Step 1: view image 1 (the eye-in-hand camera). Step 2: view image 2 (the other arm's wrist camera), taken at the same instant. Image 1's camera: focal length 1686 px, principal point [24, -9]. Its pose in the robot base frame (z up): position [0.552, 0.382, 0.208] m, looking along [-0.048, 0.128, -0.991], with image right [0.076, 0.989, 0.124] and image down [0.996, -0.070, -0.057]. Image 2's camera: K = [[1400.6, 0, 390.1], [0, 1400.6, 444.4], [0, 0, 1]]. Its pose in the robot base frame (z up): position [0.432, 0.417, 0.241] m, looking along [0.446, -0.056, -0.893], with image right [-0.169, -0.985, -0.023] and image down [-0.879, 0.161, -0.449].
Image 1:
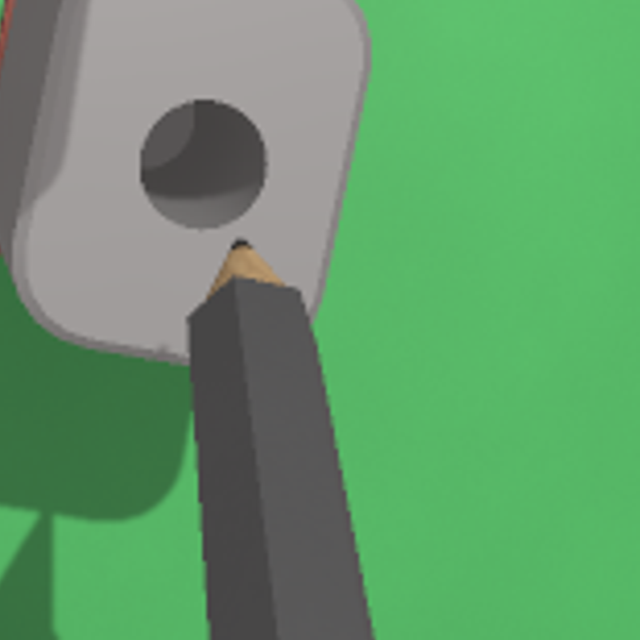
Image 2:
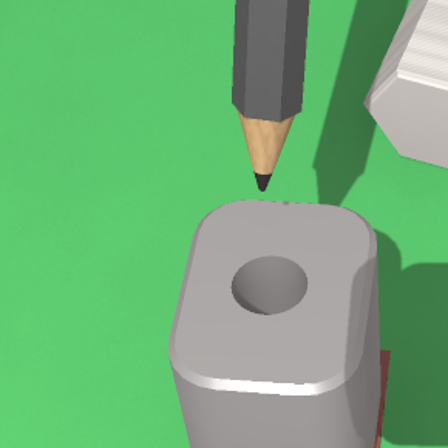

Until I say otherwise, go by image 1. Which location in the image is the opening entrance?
[203, 165]
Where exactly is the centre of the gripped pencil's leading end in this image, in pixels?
[240, 243]
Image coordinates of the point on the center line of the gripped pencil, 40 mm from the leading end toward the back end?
[281, 552]
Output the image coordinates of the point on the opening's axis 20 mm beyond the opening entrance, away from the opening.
[251, 203]
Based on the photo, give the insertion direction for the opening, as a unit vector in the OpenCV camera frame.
[-0.10, -0.06, 0.99]
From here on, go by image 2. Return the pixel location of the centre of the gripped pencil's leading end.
[262, 189]
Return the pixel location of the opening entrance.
[269, 284]
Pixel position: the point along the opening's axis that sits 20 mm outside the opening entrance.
[258, 200]
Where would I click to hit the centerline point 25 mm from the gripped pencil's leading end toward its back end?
[270, 36]
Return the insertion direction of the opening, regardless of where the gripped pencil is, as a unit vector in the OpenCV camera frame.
[0.01, 0.55, 0.83]
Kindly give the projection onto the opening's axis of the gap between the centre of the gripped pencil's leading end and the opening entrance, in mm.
18.5 mm
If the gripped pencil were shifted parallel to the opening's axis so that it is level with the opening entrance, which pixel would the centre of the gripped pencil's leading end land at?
[271, 267]
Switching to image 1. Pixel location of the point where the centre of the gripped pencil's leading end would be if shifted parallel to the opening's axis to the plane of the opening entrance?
[197, 203]
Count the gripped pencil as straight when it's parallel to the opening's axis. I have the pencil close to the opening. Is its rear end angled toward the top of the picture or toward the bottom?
Bottom
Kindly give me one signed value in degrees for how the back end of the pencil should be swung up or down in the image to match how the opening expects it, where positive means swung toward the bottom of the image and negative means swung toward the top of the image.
-17.7°
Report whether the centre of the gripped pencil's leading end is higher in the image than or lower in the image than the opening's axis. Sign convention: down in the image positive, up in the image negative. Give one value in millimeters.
3.8
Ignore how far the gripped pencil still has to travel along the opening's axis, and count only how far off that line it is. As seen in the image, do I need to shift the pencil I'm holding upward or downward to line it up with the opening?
upward
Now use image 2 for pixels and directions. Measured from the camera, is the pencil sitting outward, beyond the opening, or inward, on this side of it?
Outward
